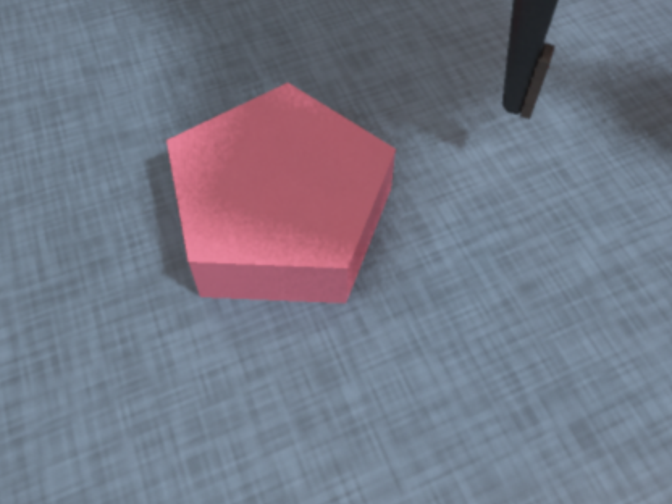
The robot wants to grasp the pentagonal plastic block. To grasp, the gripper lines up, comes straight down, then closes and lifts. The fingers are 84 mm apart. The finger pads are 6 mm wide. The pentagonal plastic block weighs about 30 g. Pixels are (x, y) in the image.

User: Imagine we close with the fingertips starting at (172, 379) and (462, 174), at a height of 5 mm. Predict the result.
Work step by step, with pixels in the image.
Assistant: Way in: clear.
The fingers overlap it by 12 mm from their tips.
They meet a corner or a slope.
That's too steep for friction to hold.
Answer: It slips out as the fingers close.
